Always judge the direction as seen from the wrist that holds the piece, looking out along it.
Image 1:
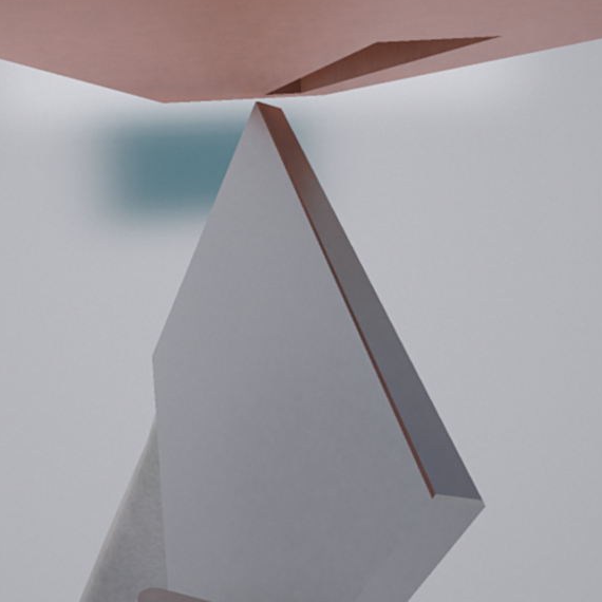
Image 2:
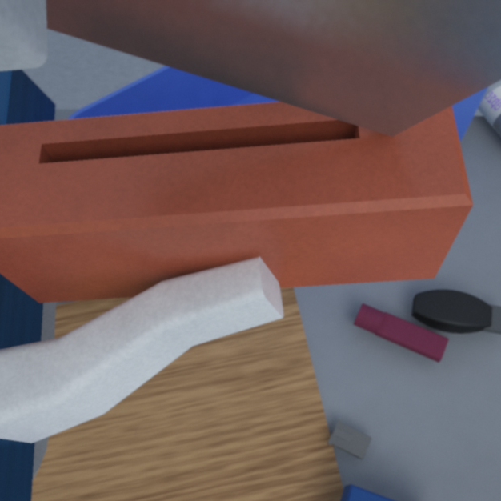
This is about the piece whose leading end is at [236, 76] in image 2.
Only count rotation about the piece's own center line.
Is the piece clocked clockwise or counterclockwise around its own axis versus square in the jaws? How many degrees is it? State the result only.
clockwise, 15°

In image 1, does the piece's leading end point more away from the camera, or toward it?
toward

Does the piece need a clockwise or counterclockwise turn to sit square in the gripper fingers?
counterclockwise
